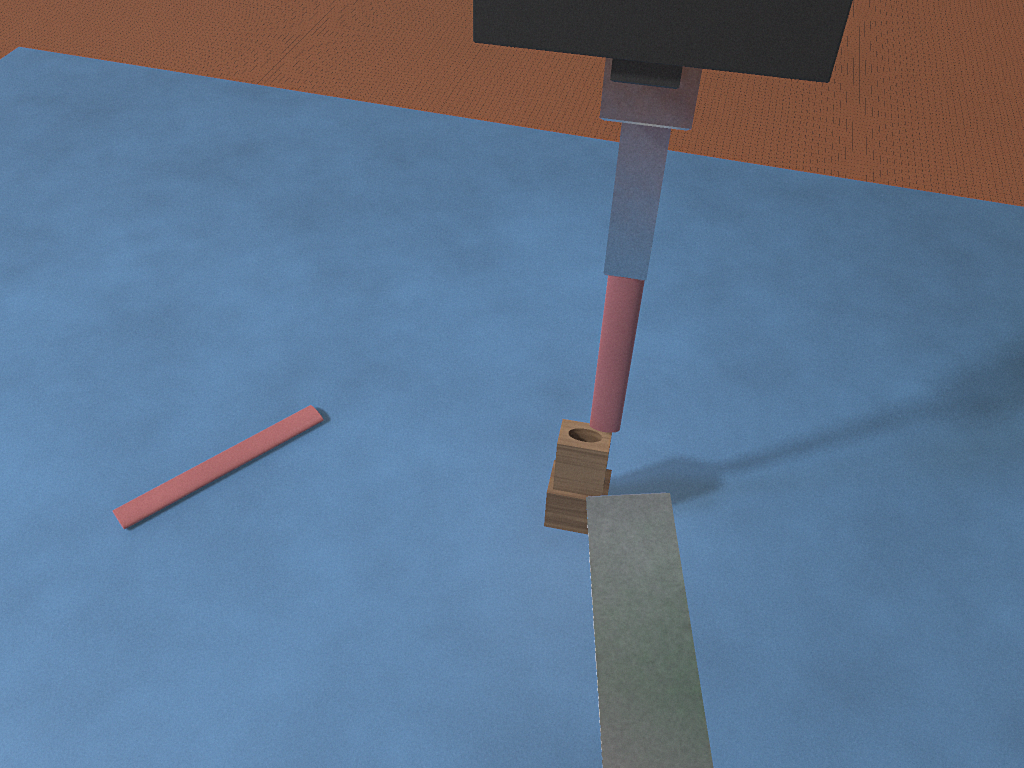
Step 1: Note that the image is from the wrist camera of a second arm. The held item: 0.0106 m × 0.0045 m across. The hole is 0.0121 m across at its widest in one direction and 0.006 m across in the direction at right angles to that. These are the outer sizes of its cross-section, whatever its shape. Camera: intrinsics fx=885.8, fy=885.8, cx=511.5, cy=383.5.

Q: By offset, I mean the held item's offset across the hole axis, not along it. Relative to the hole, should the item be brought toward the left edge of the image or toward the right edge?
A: It should be brought toward the left edge.

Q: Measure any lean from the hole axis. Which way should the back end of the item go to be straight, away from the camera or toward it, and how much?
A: Away from the camera, 3 degrees.

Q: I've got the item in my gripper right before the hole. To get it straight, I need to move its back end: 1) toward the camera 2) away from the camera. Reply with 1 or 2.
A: 2

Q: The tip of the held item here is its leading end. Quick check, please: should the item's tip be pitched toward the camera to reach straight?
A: Yes
